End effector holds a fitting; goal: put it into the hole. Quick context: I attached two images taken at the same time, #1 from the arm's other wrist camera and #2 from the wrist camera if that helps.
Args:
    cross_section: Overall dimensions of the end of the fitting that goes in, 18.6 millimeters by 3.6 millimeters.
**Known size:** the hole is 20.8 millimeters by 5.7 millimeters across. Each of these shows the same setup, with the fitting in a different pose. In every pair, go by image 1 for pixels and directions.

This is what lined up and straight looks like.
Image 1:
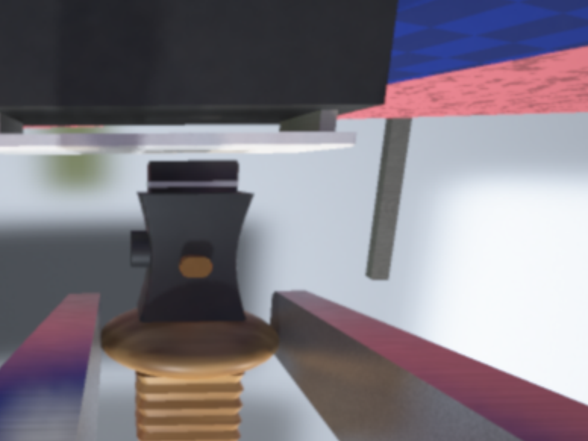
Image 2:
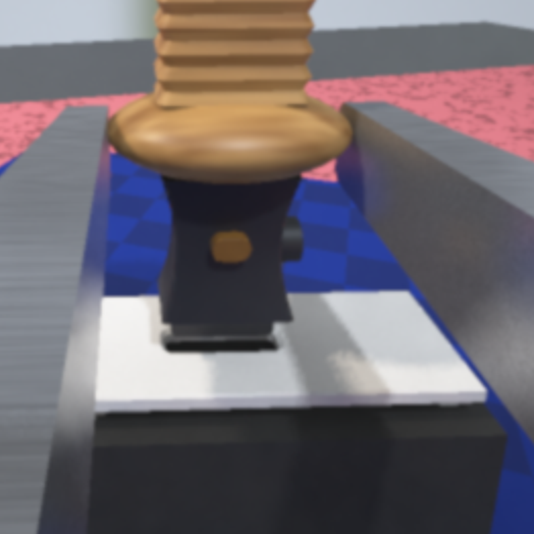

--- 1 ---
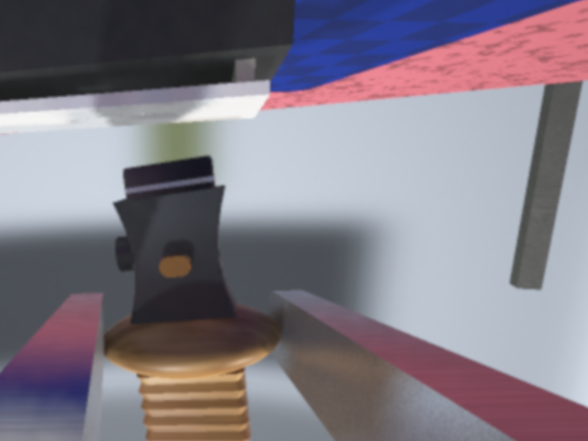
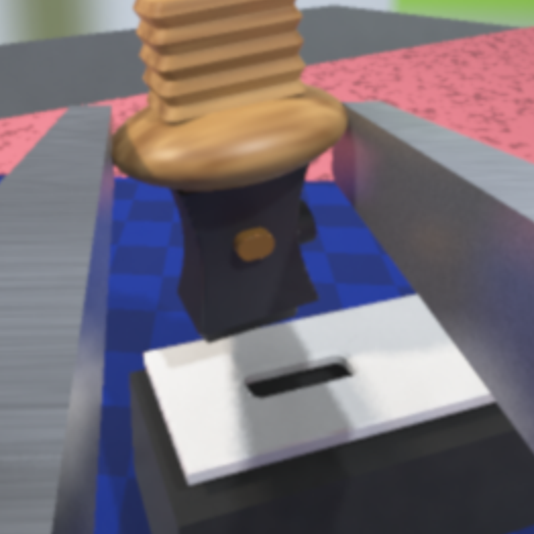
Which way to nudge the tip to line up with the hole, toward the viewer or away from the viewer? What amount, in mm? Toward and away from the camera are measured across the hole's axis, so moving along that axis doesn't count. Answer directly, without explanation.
Toward, 3.6 mm
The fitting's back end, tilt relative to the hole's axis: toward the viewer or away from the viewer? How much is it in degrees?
Toward, 1°
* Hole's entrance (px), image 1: (122,118)

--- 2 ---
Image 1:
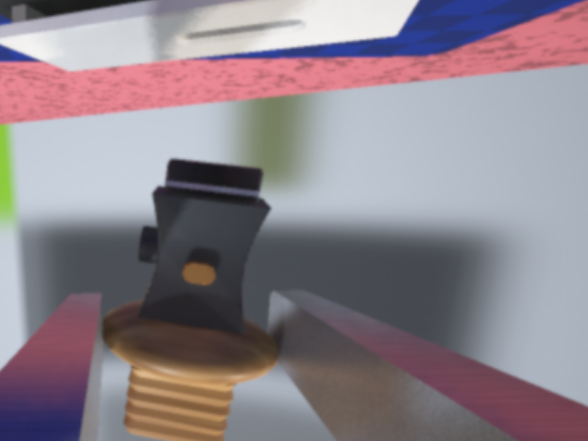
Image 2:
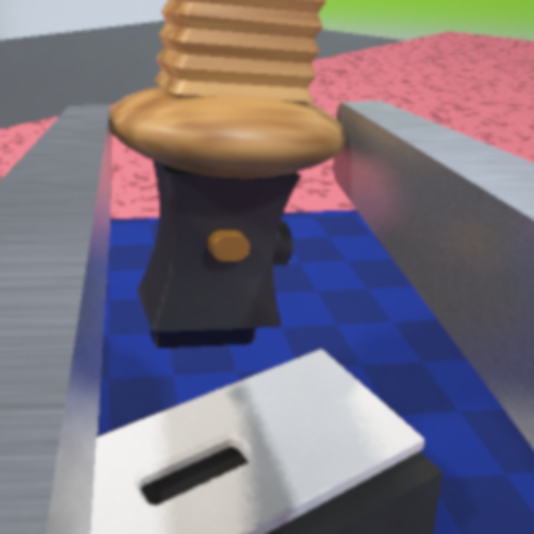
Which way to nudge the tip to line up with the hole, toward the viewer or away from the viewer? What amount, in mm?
Toward, 4.7 mm
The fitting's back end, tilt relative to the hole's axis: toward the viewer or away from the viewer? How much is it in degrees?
Away, 4°
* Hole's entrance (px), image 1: (235,33)

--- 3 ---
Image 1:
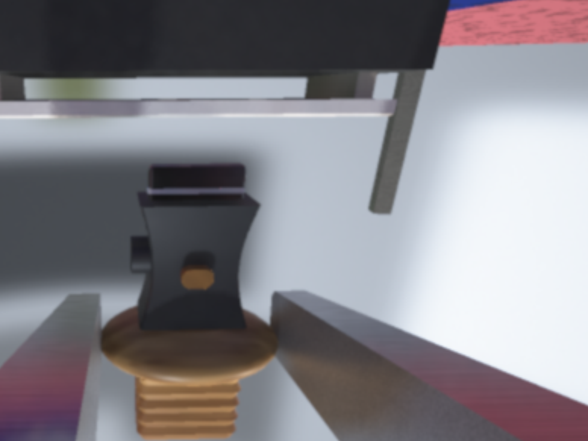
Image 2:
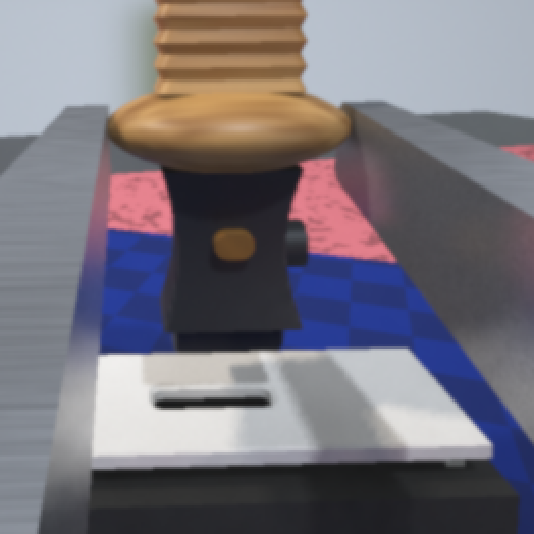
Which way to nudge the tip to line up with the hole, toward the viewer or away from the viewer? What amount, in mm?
Away, 1.3 mm
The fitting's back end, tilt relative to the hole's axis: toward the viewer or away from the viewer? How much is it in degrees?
0°
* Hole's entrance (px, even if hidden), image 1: (212,113)

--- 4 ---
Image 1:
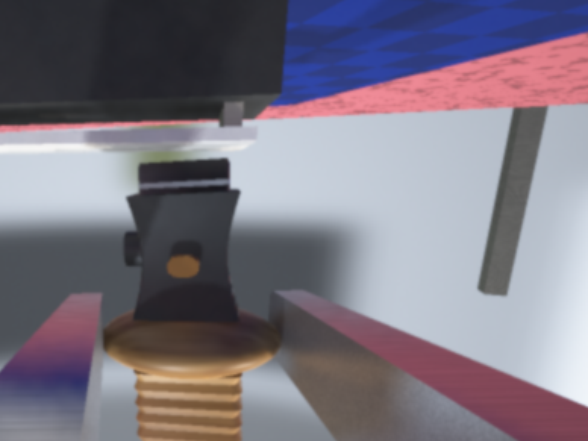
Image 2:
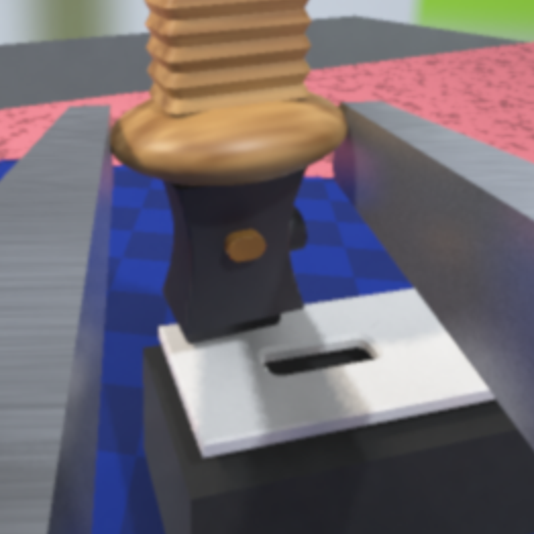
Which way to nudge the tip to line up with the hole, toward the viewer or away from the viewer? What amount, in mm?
Toward, 5.5 mm
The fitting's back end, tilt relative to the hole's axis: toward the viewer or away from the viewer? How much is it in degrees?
0°
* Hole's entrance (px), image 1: (108,149)
